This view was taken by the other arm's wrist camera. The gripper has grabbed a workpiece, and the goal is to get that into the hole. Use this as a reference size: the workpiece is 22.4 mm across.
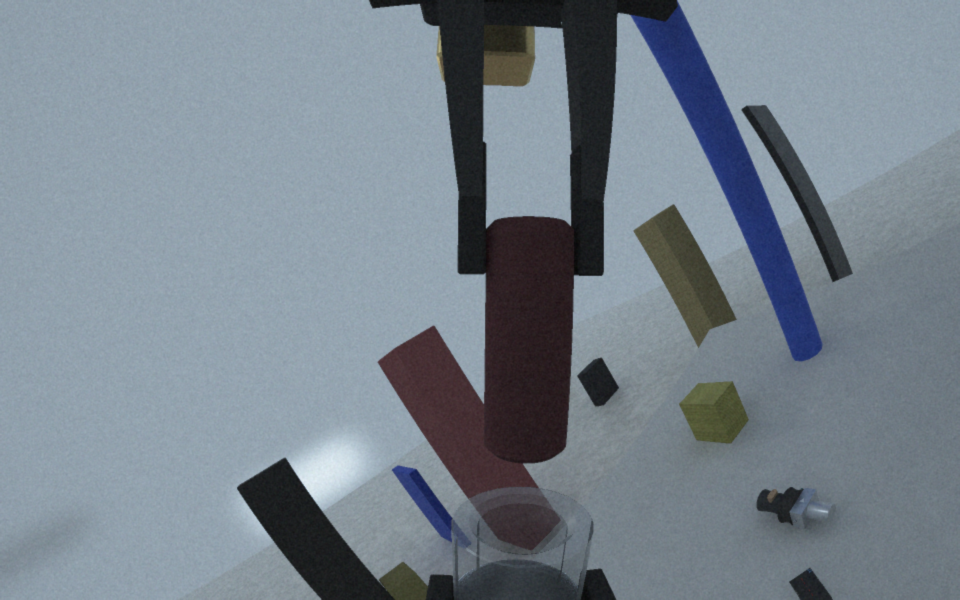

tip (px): (524, 448)
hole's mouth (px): (522, 520)
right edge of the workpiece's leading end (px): (558, 449)
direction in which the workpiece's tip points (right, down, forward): [-0.01, 1.00, 0.05]
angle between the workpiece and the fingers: 2 deg
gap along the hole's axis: 14.6 mm
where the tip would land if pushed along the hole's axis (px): (522, 493)
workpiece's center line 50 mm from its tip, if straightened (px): (530, 262)

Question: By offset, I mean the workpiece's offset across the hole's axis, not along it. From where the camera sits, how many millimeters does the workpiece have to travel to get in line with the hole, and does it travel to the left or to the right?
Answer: 0.6 mm, to the right

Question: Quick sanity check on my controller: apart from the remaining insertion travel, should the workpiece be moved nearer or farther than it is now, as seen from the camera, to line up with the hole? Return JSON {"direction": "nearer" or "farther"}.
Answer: {"direction": "nearer"}

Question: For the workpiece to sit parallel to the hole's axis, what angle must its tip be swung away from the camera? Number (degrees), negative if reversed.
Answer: 1

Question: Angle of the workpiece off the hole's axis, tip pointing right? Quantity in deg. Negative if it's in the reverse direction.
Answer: 0
